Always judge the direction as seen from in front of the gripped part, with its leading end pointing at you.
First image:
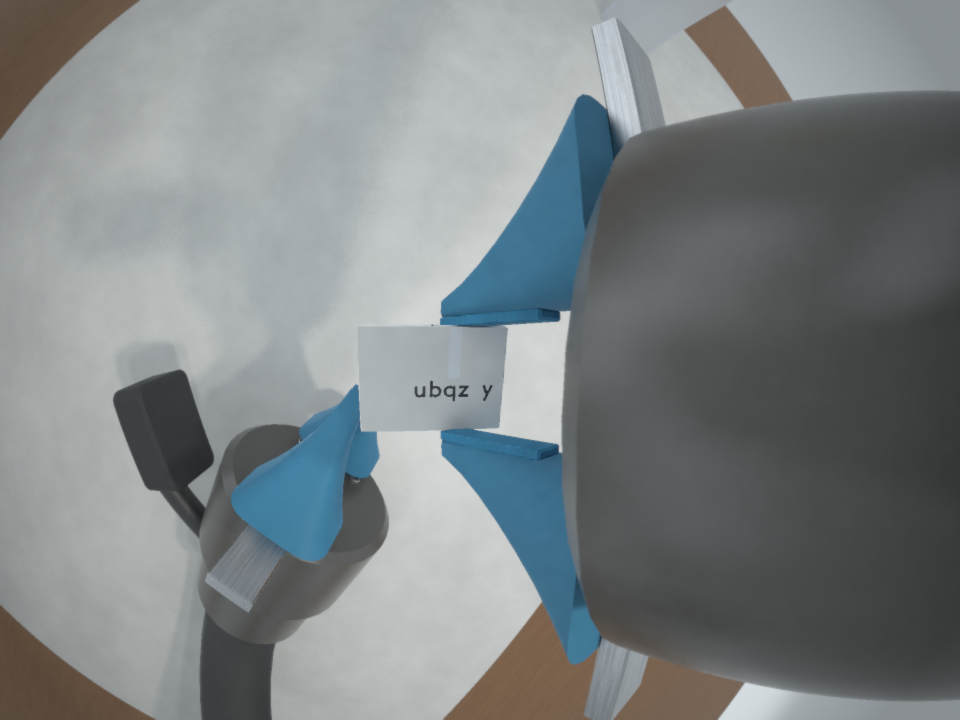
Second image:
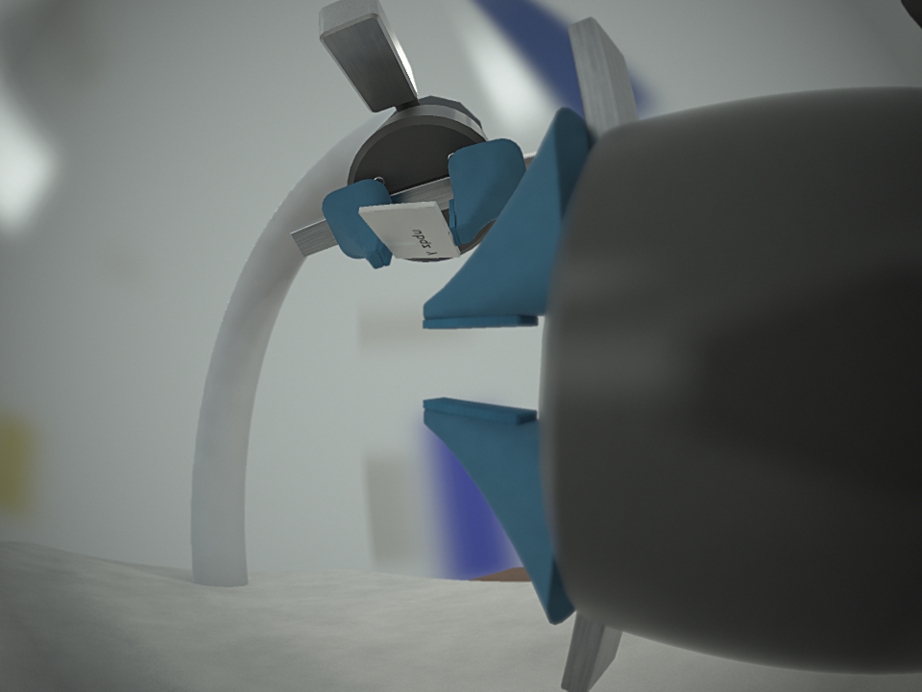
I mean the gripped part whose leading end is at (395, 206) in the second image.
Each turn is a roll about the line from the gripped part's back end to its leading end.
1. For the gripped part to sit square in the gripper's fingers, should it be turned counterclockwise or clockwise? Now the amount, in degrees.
counterclockwise, 17°

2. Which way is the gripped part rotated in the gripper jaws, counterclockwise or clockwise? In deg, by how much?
clockwise, 17°
